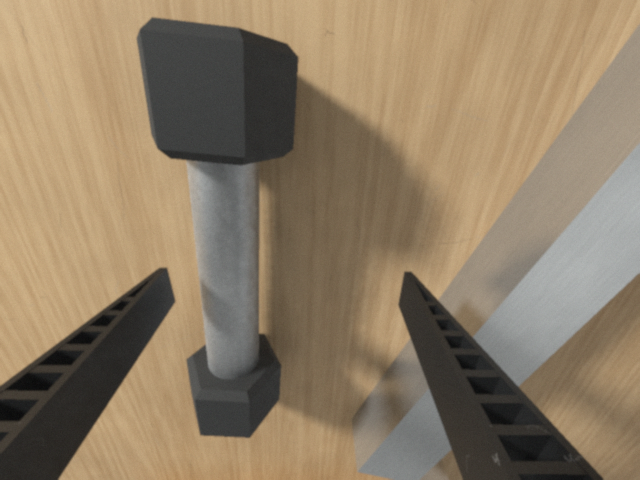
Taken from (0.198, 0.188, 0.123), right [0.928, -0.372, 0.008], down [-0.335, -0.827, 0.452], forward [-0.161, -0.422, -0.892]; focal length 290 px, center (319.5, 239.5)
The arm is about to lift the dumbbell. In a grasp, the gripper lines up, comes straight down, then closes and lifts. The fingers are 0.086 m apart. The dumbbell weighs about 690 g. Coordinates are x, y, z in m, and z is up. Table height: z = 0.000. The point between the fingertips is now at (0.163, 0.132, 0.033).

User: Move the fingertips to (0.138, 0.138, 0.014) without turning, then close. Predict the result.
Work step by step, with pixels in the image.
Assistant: Open fingertips: (137, 265) and (333, 269)
Their height above the table: 0.014 m
Way in: clear.
The fingers overlap it by 0.019 m from their tips.
Width at the pads: 0.024 m
Once gripped, the pads press on it head-on.
Weight: about 690 g
Center of mass: (229, 273), 0.001 m horizontally from the middle of where it's gripped
The pads can hold that.
Answer: It's held firmly, and lifts cleanly.
